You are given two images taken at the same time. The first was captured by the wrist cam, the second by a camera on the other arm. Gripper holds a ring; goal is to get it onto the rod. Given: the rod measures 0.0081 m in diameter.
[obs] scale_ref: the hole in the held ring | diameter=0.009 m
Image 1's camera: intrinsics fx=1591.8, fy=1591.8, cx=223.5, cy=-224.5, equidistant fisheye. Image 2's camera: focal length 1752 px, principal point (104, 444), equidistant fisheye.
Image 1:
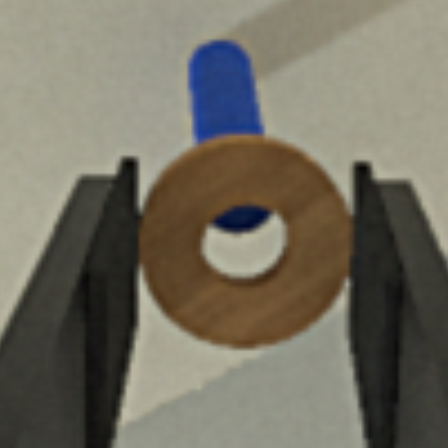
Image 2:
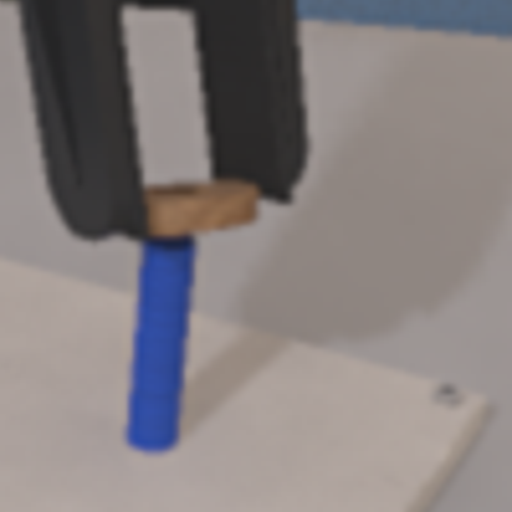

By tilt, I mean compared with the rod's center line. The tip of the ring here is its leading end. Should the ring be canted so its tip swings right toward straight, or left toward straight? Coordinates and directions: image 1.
Right
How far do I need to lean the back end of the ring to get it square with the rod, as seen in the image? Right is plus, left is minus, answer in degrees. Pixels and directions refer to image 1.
-3°
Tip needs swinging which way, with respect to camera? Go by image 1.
Toward the camera.
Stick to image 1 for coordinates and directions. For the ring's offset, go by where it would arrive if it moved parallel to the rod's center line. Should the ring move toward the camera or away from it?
toward
